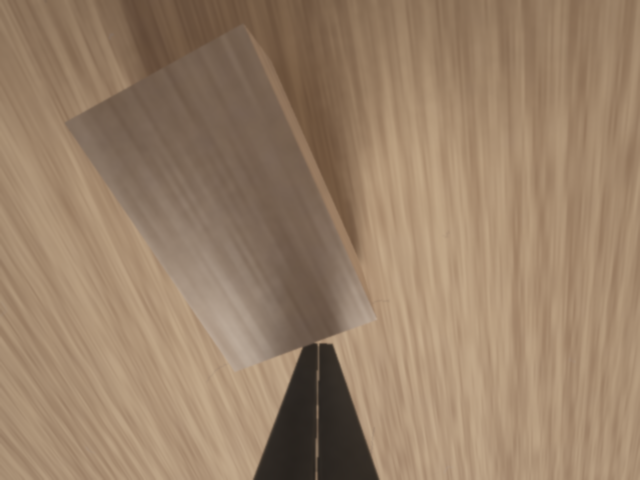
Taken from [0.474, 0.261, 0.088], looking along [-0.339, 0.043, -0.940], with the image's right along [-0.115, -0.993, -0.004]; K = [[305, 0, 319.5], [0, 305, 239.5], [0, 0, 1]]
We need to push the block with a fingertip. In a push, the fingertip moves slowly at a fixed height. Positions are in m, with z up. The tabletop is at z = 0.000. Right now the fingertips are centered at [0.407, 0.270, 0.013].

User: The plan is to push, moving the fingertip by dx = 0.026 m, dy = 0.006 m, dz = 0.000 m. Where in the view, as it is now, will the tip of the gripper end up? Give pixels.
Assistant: [287, 293]

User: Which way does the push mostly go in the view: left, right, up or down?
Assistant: up

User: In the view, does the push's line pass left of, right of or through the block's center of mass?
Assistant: Through it

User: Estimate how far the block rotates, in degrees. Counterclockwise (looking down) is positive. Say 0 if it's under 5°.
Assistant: 0

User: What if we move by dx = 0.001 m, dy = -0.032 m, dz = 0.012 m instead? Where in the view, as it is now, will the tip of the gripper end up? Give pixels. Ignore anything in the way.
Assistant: [437, 384]
